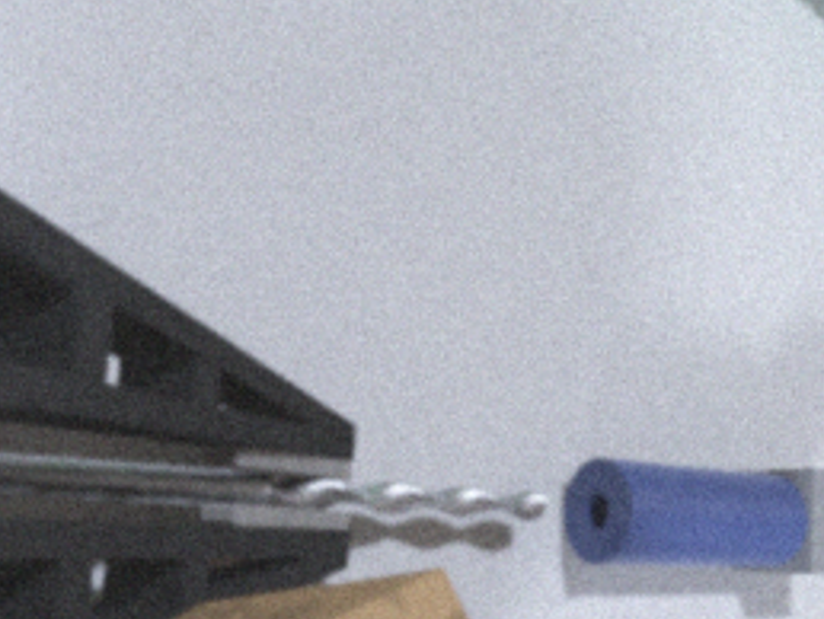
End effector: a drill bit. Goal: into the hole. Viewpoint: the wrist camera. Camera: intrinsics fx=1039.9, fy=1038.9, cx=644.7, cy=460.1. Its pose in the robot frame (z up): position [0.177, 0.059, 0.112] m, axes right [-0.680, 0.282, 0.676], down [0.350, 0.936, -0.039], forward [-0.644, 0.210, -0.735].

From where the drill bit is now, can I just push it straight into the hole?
Yes. It's lined up and straight, so push it straight in.
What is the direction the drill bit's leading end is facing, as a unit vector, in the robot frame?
[-0.91, 0.42, 0.00]
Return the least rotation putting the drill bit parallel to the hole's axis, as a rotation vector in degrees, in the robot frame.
[0, 0, 0]
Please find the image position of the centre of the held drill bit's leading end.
[540, 507]
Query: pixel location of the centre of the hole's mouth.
[596, 510]
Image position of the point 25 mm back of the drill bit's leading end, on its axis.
[328, 494]
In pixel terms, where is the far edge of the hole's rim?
[584, 510]
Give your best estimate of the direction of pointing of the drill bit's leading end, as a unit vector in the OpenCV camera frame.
[0.74, 0.08, 0.67]
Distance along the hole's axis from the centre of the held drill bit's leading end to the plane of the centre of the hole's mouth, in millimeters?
7.9 mm
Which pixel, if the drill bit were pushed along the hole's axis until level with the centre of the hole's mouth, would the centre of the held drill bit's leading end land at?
[595, 511]
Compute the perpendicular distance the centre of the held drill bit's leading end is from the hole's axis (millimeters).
0.2
